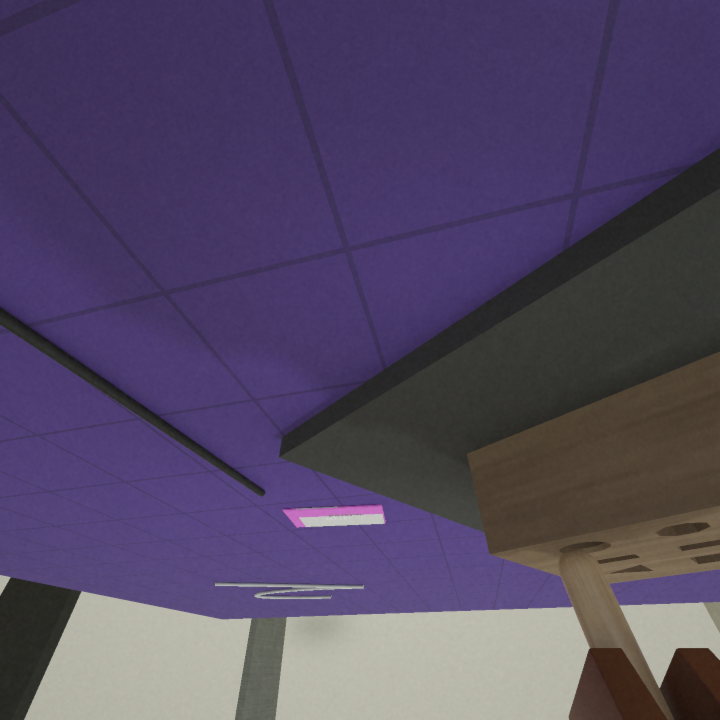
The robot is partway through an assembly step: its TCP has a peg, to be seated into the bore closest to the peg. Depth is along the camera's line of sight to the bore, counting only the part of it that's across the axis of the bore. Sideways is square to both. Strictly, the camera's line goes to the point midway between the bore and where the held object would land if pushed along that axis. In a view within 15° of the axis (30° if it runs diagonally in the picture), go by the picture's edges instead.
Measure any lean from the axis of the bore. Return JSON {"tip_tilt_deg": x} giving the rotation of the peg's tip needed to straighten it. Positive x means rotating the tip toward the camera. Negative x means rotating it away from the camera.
{"tip_tilt_deg": -3}

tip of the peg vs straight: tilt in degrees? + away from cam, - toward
-3°

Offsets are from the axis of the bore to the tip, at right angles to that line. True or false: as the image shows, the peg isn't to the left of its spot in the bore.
False

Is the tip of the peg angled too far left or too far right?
Too far left

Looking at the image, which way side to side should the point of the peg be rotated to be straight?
Right
